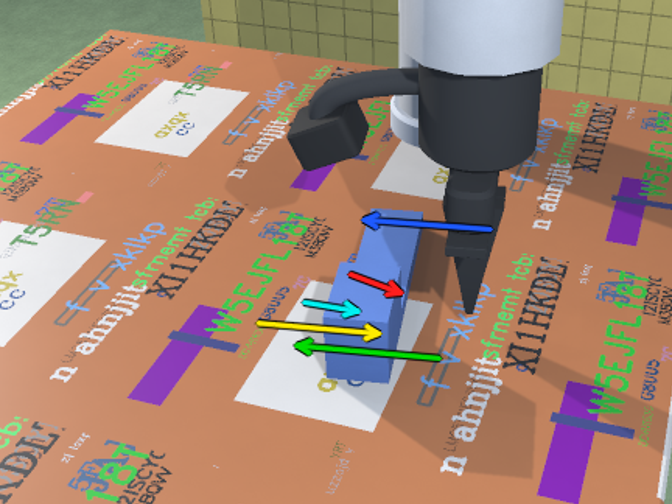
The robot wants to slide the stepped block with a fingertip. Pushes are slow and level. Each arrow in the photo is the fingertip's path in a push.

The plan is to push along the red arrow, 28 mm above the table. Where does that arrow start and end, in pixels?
From (350, 274) to (400, 293)

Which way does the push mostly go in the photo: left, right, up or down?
right

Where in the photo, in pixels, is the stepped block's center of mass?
(372, 298)

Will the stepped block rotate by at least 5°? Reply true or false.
false
